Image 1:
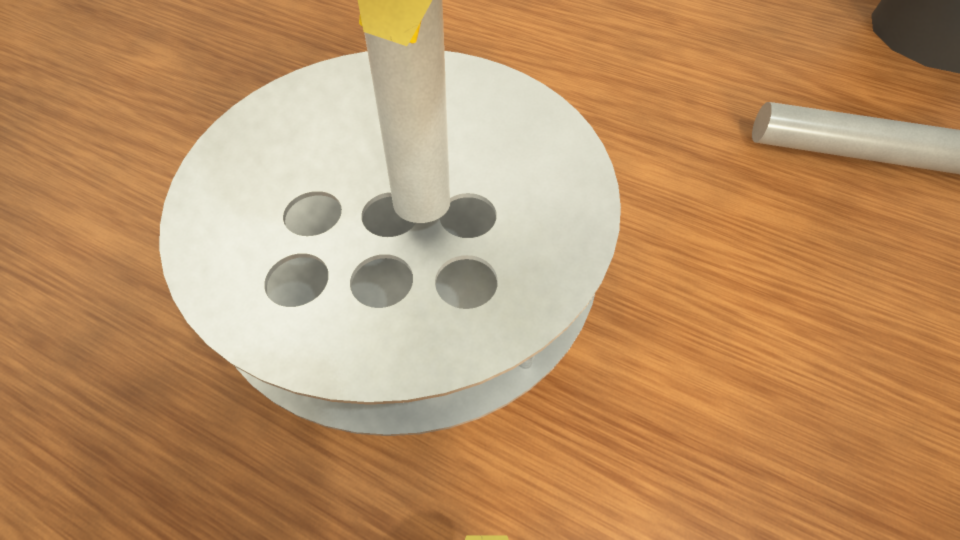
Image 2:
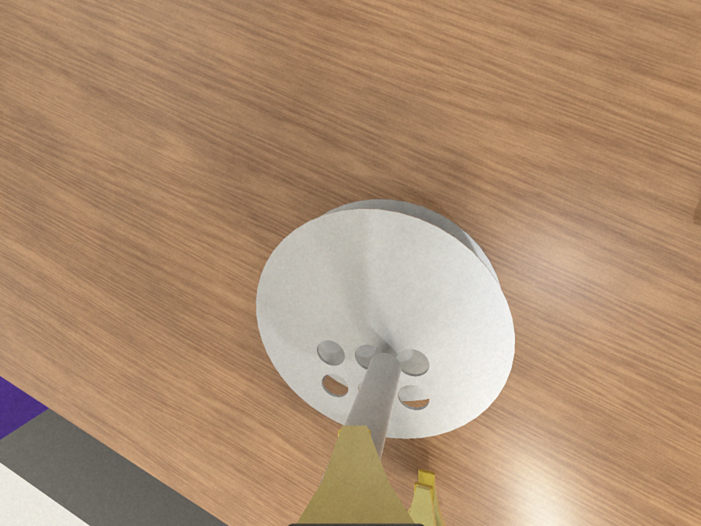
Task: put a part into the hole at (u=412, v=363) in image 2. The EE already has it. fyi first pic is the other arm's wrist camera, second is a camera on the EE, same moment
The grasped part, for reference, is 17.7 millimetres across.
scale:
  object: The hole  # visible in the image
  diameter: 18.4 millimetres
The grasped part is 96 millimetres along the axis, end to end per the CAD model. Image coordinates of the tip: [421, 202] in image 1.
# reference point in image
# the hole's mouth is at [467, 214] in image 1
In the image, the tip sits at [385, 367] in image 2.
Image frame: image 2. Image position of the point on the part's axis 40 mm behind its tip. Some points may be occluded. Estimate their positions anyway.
[368, 419]
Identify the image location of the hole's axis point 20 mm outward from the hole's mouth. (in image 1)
[467, 170]
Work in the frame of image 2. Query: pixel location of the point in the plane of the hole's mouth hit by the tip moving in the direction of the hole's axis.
[387, 360]
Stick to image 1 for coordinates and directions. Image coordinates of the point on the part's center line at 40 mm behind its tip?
[409, 84]
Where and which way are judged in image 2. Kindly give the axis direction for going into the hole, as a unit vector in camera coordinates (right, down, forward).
[0.29, -0.34, 0.89]
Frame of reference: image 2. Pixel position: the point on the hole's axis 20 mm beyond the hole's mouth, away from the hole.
[408, 388]
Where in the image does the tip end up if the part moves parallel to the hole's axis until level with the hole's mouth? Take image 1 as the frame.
[423, 214]
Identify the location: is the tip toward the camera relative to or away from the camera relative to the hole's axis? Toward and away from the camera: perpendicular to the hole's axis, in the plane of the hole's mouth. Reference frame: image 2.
Away
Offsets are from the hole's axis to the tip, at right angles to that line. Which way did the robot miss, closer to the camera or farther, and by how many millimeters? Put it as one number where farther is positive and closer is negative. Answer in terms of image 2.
+3 mm
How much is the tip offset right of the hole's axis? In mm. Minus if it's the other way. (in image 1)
-14
